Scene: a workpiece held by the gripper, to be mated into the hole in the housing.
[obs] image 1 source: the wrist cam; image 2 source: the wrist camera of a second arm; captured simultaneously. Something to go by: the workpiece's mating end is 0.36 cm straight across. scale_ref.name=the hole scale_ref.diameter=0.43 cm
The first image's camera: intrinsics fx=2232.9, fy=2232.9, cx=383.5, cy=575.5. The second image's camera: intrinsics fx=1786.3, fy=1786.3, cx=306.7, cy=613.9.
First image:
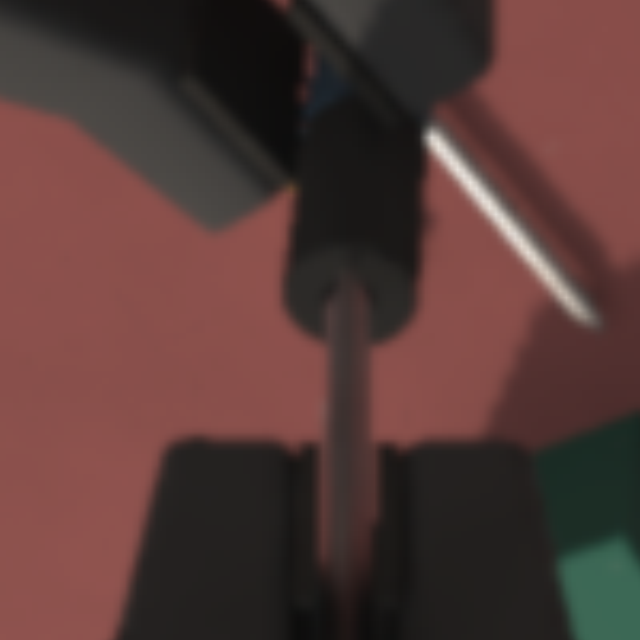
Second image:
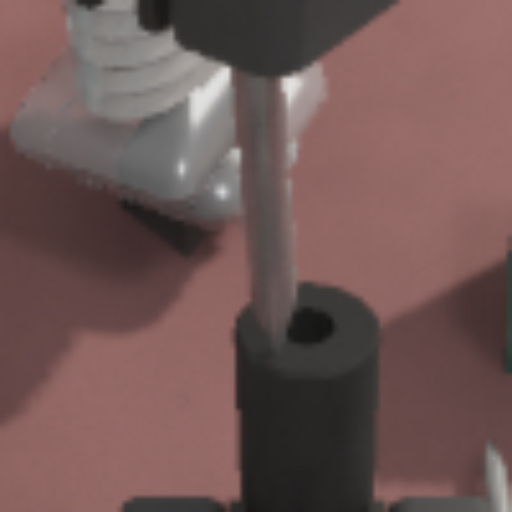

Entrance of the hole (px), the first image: (349, 300)
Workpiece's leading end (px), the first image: (349, 265)
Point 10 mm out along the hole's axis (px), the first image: (341, 382)
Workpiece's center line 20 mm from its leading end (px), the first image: (347, 438)
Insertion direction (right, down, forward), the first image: [0.05, -0.73, 0.68]
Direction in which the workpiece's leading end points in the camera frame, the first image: [0.00, -0.74, 0.68]
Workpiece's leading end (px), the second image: (277, 350)
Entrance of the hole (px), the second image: (307, 326)
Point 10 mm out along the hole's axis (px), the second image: (307, 220)
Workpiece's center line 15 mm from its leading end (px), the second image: (265, 181)
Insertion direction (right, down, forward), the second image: [0.00, 0.65, 0.76]
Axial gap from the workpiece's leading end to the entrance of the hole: 0.2 mm
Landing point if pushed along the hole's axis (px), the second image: (277, 351)
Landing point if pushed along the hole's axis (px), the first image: (349, 264)
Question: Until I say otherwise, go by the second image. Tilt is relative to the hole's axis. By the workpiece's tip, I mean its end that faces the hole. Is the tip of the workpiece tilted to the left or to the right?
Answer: The tip is tilted to the right.
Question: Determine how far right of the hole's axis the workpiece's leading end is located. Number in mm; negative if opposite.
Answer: -2.3
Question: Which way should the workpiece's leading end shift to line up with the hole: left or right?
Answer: Right
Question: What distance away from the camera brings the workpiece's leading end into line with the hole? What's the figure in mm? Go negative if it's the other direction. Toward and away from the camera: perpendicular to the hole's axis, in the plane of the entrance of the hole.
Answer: +2.9
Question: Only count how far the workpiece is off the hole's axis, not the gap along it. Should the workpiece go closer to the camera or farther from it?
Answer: Farther
